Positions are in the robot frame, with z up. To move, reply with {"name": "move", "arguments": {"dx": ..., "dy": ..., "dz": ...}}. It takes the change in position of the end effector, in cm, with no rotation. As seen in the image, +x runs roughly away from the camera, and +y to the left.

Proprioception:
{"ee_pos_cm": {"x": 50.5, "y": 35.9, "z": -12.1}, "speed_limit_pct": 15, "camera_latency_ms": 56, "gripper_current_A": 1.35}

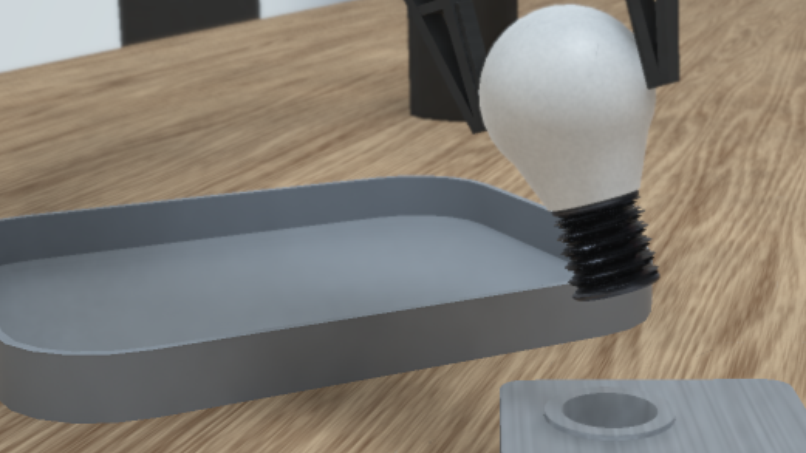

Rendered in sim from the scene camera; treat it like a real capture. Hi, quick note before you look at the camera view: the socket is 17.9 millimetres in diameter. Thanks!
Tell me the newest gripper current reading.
1.35 A
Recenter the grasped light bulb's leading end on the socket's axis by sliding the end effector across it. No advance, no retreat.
{"name": "move", "arguments": {"dx": 0.1, "dy": 0.1, "dz": 0.0}}
